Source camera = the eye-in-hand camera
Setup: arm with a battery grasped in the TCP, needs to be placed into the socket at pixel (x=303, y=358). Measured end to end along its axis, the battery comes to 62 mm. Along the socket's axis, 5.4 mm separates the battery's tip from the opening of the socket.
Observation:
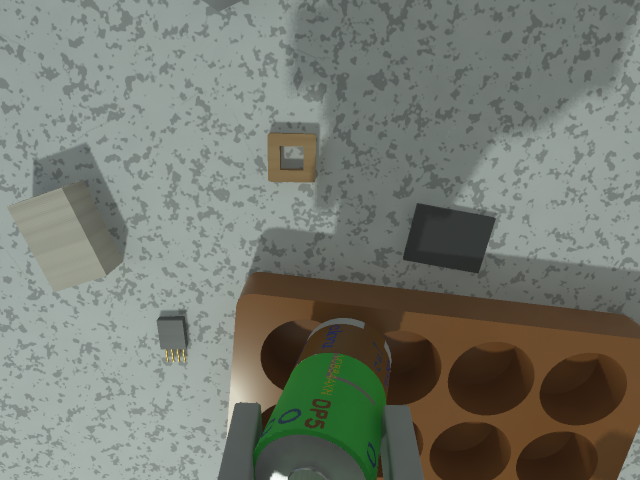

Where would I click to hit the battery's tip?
(347, 356)
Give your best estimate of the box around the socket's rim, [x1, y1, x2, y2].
[260, 319, 347, 395]
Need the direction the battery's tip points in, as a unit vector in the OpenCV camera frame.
[0.21, -0.29, 0.93]
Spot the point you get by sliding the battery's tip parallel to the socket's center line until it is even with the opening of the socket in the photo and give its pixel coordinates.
(346, 349)
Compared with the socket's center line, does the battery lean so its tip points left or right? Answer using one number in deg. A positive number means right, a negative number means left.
+12
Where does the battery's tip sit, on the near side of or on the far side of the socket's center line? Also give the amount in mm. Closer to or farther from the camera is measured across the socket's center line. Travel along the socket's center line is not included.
4.2 mm to the near side
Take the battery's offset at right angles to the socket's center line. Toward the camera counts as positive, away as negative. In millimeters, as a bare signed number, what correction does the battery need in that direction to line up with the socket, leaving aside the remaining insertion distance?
-4.2
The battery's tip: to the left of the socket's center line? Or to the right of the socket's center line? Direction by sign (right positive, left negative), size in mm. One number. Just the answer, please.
+16.9
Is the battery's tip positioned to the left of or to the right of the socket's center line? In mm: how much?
16.9 mm right
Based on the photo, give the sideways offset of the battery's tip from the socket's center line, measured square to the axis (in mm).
17.4
